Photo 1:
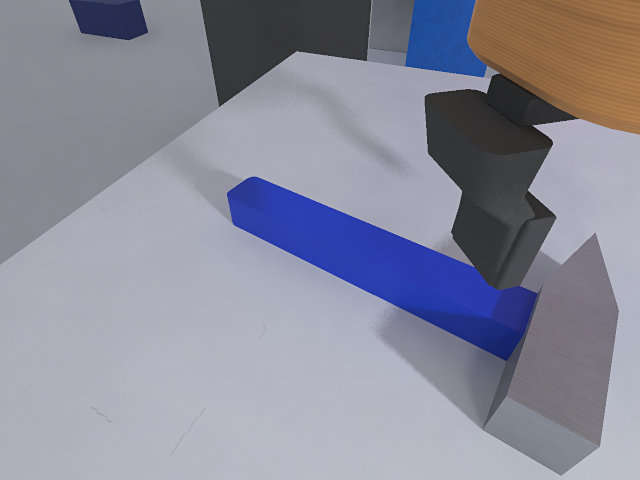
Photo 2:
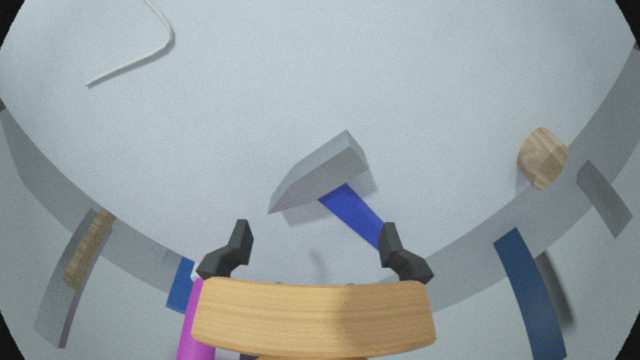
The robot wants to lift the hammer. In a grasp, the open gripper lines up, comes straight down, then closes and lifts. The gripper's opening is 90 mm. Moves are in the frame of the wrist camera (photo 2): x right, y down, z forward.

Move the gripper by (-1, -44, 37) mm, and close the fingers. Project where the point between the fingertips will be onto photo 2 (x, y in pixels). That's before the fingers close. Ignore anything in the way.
(314, 169)

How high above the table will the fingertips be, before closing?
13 mm

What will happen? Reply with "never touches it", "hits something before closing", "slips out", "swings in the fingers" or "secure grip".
secure grip

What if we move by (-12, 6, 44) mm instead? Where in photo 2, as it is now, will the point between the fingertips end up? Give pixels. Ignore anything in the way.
(302, 226)
